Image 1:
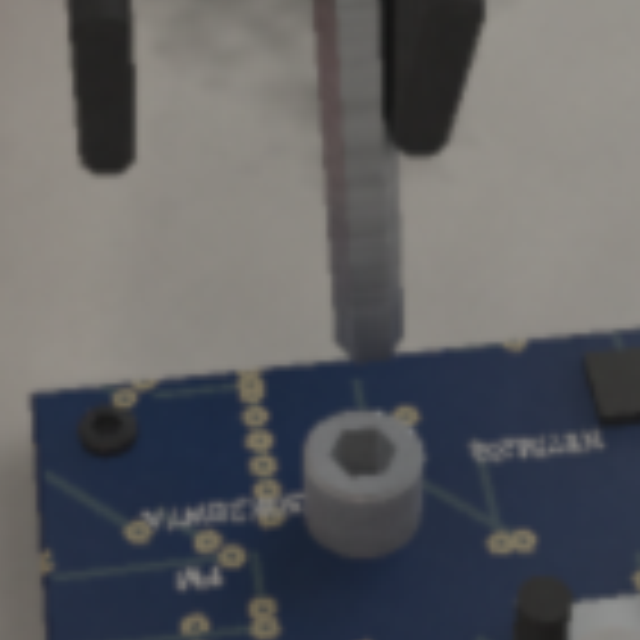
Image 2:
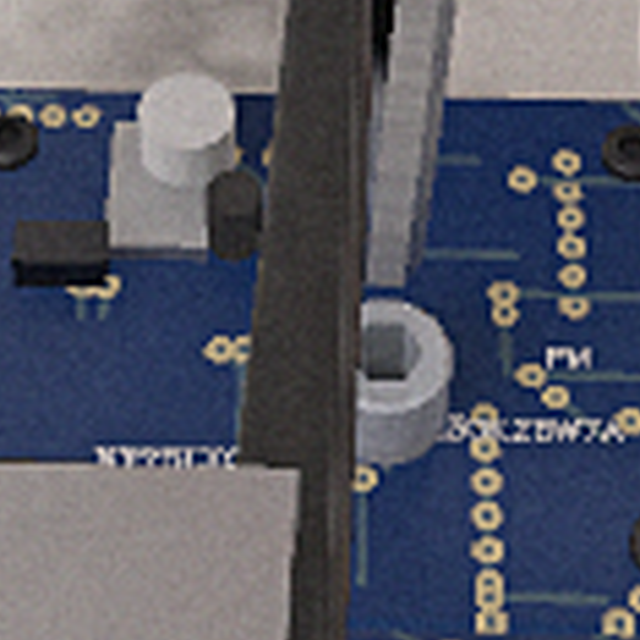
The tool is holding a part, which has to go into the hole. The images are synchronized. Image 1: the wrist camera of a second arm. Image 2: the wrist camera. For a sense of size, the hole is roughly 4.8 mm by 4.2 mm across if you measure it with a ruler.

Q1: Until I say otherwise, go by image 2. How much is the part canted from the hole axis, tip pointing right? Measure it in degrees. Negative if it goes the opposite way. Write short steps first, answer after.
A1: Tip at (384, 260)
20 mm back along its center line: (409, 44)
If it were straight, that would be at (393, 44)
The difference has a component of 15.8 px right
At about 18.4 px/mm, that's 15.8 / 18.4 = 0.9 mm
Its rear end leans asin(0.9 / 20) = 3° that way, so its tip points left
So: -3
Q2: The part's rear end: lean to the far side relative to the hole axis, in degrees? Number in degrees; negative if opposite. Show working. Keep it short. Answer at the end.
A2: If it were straight, the part would be seen about 35° from end-on
It's seen about 35° from end-on
Its rear end leans 35 - 35 = 0°
So: 0
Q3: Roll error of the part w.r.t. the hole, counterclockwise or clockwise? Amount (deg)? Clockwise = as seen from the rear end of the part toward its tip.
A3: clockwise, 1 degree
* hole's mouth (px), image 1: (363, 451)
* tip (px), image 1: (369, 342)
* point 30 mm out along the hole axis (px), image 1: (367, 116)
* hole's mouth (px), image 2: (386, 351)
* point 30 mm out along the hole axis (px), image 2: (400, 42)
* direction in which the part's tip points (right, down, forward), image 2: [-0.04, 0.70, 0.71]
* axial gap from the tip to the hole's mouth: 10.4 mm
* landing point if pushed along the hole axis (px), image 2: (379, 358)
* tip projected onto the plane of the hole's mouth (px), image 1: (368, 445)
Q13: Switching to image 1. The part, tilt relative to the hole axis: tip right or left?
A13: right
